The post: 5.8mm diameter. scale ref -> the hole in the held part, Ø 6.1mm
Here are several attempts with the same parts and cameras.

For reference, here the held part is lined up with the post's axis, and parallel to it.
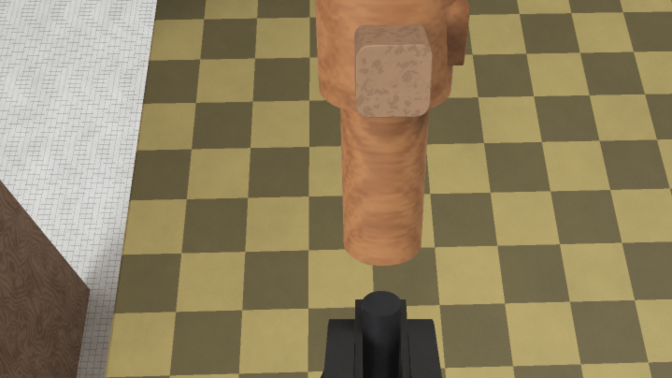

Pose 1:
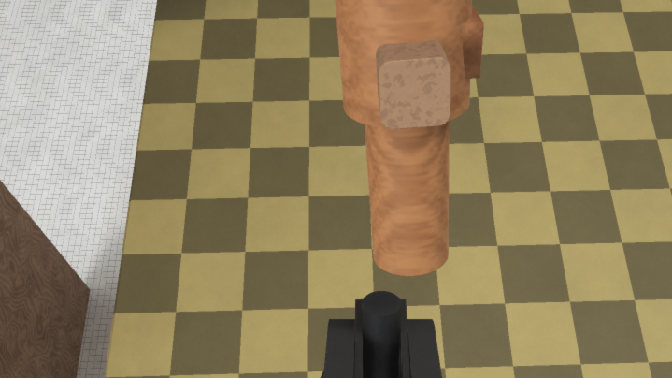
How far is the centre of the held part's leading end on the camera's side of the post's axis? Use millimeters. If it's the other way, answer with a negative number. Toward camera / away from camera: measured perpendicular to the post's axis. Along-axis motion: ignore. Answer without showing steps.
-1.9
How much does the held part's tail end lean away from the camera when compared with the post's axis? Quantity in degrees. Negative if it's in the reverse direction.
3
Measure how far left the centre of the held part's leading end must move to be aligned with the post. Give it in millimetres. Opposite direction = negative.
4.0
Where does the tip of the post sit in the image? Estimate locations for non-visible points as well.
(381, 303)

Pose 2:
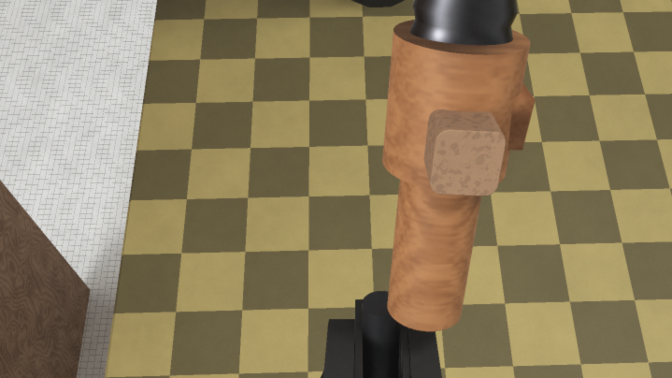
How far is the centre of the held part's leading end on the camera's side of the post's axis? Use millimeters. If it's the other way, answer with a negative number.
1.9
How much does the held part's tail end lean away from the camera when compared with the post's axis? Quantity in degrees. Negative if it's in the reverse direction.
5
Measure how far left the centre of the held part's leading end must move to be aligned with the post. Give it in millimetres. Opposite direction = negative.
6.2
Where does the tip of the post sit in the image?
(381, 303)

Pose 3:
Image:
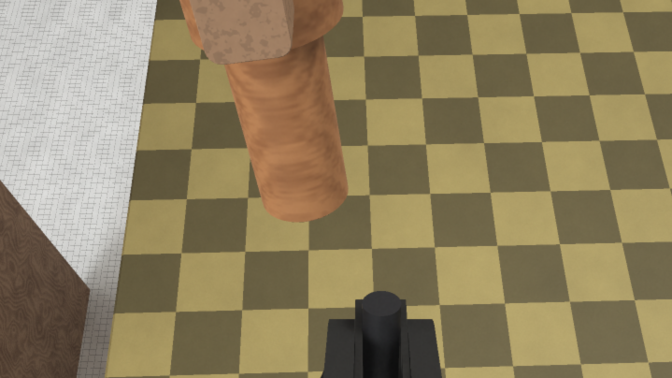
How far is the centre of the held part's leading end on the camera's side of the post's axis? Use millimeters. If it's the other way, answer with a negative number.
4.4
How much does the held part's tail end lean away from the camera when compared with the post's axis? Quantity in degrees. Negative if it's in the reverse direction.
-7
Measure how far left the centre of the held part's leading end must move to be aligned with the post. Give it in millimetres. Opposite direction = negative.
-9.9
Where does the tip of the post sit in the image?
(381, 303)

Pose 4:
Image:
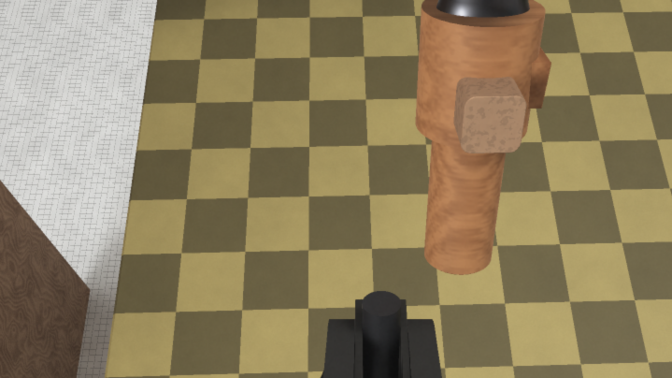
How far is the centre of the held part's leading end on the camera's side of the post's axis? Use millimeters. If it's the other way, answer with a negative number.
-12.7
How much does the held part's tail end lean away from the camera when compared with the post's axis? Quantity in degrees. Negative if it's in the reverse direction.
1
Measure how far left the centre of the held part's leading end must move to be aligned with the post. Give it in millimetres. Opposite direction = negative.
11.2
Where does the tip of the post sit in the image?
(381, 303)

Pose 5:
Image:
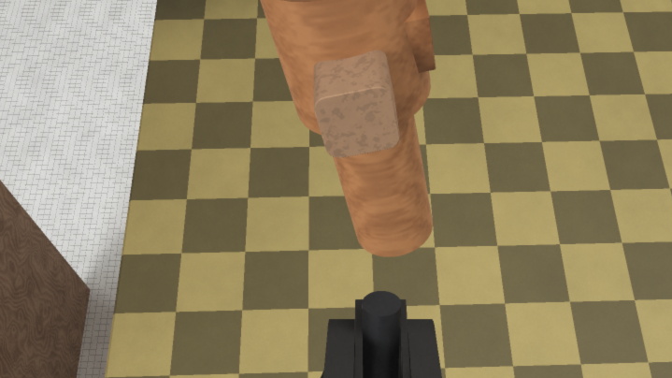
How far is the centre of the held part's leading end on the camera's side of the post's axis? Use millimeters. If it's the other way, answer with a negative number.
-1.7
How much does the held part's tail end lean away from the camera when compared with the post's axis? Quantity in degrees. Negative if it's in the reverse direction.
-13
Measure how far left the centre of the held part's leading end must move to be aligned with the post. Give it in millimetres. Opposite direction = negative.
1.6
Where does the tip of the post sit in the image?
(381, 303)

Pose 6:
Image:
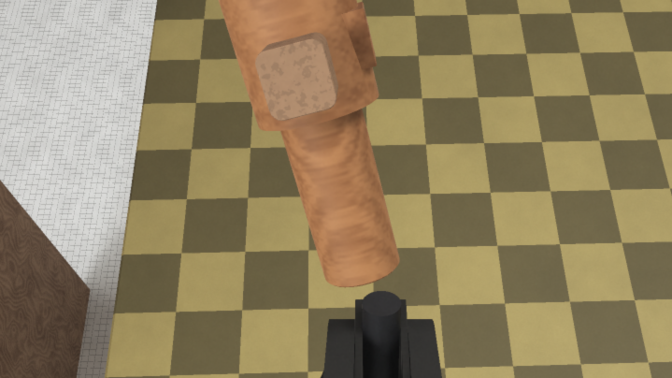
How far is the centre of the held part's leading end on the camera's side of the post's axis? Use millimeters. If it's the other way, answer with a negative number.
1.6
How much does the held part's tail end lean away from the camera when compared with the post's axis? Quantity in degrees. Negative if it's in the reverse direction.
12
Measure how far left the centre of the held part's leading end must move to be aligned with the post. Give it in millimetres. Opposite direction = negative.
-2.7
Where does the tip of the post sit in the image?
(381, 303)
